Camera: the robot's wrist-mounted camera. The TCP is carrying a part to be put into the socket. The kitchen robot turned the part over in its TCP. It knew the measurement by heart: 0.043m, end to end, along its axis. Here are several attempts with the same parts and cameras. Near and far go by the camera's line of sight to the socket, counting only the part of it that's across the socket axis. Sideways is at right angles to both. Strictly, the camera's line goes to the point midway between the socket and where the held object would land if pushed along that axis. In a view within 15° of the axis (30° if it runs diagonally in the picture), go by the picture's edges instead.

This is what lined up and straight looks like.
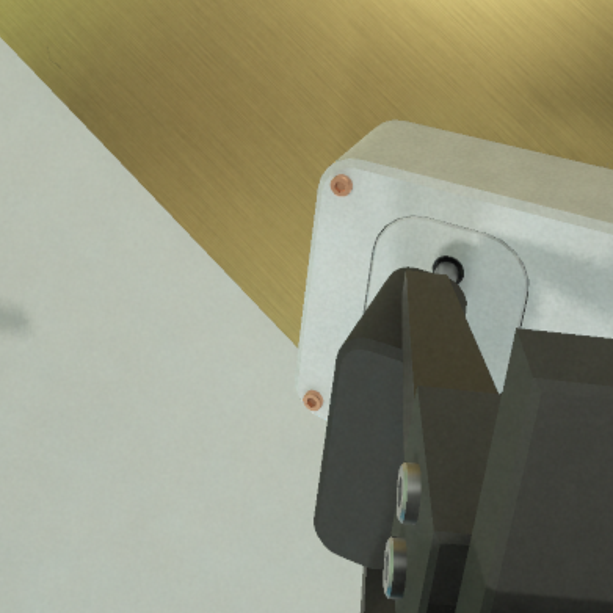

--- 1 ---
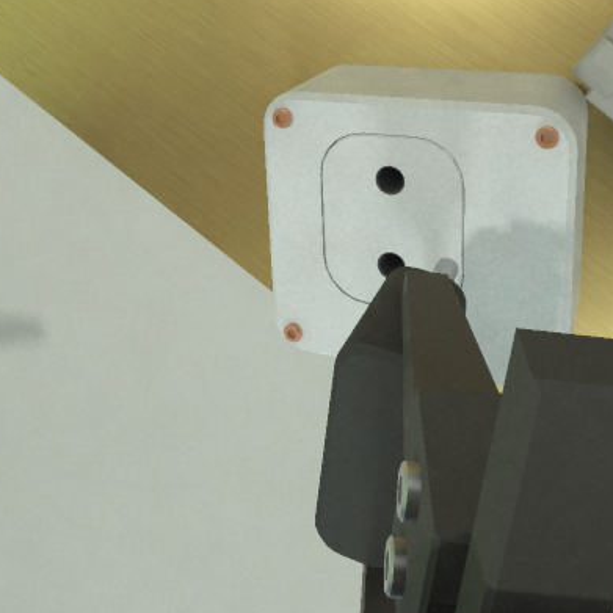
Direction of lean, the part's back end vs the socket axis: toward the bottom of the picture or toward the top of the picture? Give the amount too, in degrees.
Down, 2 deg
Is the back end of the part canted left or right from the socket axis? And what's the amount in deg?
0 deg
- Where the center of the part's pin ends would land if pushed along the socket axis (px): (451, 287)

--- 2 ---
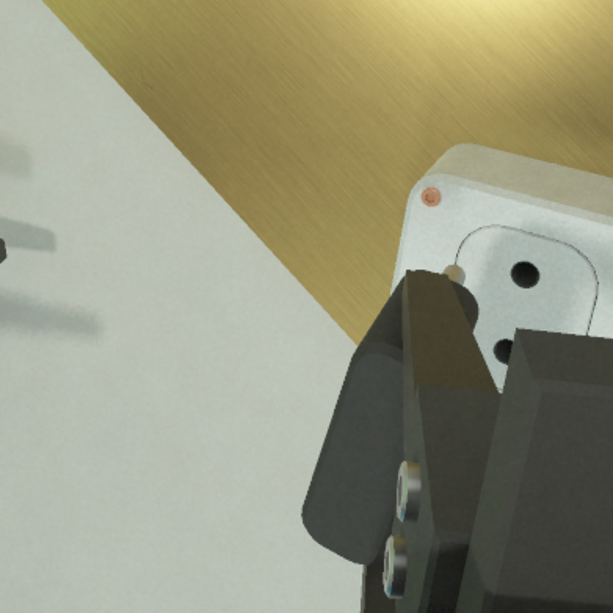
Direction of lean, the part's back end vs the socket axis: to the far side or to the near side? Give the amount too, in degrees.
Far side, 3 deg
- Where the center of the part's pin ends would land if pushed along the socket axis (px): (464, 268)

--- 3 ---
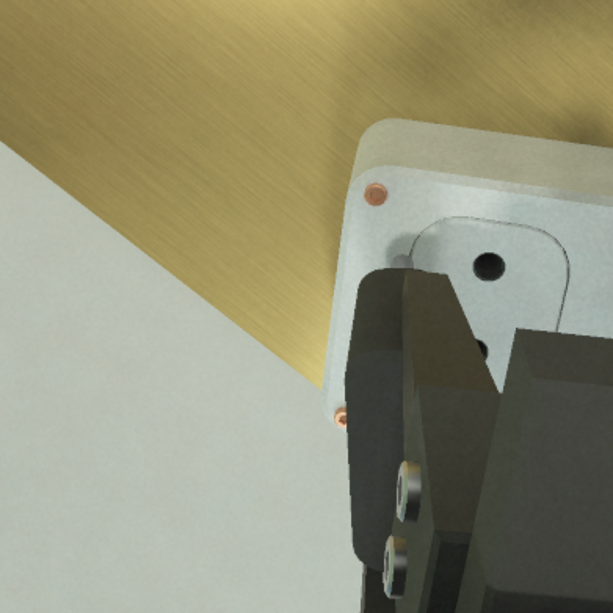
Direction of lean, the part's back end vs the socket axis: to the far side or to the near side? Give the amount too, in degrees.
0 deg
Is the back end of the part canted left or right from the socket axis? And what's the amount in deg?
0 deg
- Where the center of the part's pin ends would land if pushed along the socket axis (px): (403, 306)

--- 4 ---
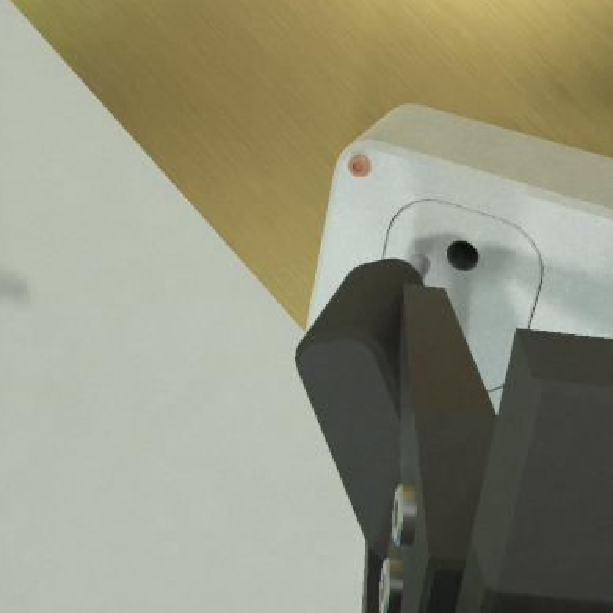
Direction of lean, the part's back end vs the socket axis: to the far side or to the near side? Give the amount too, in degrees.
Near side, 1 deg
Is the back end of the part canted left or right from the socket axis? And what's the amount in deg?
Right, 2 deg
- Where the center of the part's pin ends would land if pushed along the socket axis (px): (438, 302)

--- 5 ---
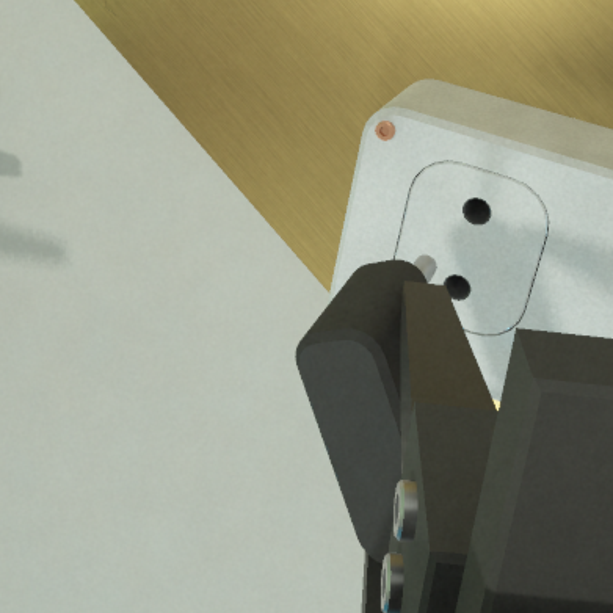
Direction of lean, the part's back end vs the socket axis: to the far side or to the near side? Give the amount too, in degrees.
0 deg
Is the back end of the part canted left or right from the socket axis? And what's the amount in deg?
0 deg
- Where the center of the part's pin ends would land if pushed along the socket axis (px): (464, 262)

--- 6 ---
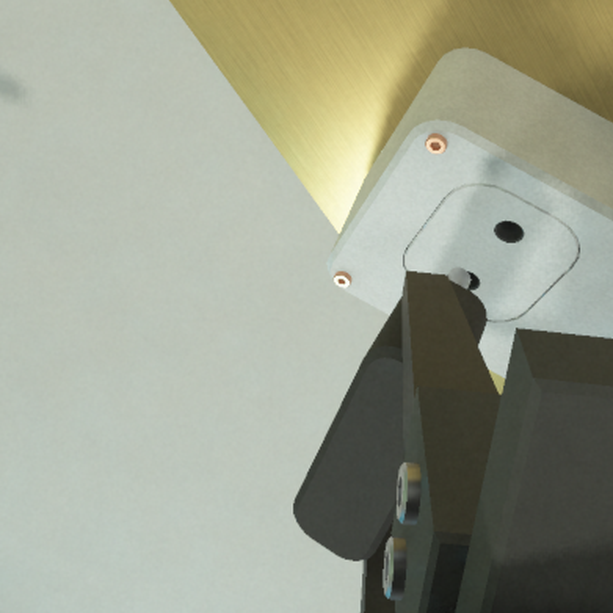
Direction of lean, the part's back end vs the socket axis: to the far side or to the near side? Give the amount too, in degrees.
Near side, 19 deg
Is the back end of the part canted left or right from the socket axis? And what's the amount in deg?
Left, 6 deg
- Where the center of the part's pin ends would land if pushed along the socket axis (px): (460, 238)

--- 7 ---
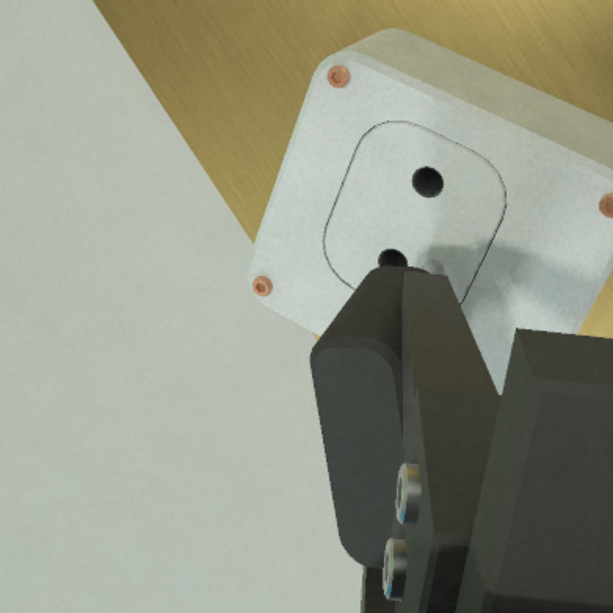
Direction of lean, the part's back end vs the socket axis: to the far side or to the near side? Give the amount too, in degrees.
0 deg
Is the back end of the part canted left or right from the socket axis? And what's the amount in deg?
0 deg
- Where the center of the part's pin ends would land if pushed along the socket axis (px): (441, 311)
